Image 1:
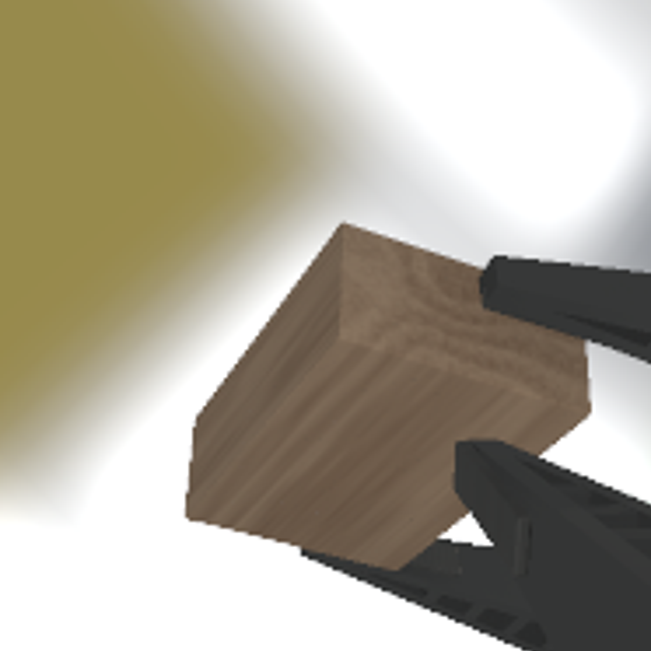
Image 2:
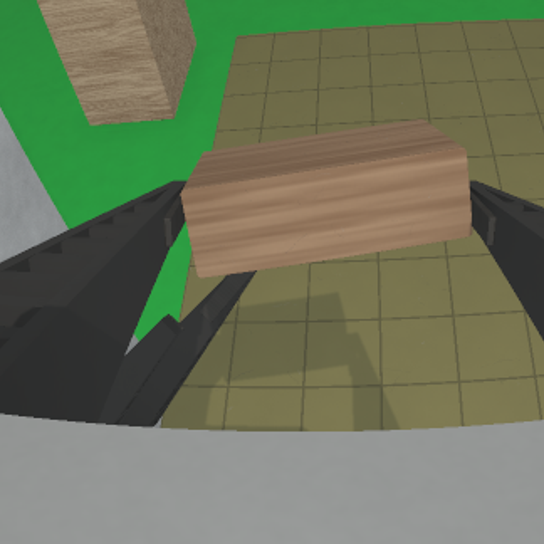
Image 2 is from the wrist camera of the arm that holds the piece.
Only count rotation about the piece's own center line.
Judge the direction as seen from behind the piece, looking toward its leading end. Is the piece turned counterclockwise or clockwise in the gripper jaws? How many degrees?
8 deg counterclockwise
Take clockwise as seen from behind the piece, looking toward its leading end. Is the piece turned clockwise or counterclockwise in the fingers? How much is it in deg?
8 deg counterclockwise
